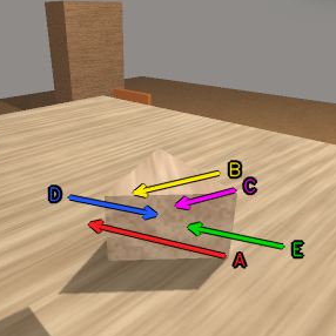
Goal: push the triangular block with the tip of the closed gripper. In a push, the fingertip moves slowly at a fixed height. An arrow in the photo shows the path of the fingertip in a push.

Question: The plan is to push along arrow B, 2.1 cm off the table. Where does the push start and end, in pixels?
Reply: From (218, 173) to (135, 192)

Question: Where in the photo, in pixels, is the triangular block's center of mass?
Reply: (165, 206)

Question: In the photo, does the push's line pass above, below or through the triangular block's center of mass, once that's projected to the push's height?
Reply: Above it

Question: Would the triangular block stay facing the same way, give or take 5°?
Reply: No.
